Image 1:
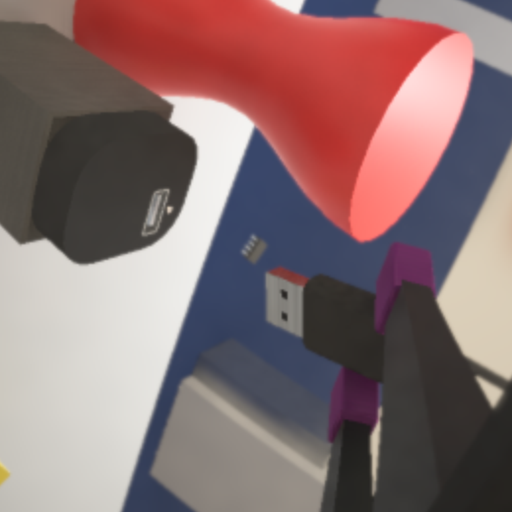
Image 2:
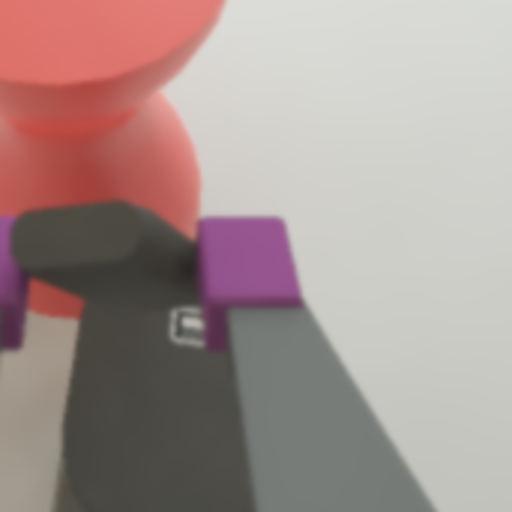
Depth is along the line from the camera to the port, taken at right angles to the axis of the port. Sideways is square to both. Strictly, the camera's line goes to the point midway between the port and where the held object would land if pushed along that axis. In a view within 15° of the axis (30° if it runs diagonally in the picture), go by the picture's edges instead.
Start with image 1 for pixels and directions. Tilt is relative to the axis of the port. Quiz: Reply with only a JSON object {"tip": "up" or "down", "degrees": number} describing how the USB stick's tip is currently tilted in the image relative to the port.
{"tip": "down", "degrees": 7}
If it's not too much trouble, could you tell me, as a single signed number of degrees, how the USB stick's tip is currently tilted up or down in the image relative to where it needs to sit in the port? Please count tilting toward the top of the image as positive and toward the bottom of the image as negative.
-7°
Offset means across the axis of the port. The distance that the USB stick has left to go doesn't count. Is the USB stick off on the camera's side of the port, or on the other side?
the camera's side
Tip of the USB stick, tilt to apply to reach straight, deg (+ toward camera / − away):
20°
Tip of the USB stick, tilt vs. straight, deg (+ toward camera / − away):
-20°
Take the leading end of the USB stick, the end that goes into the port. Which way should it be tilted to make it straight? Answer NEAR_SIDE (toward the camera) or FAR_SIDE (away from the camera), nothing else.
NEAR_SIDE
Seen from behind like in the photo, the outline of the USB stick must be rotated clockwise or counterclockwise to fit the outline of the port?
clockwise
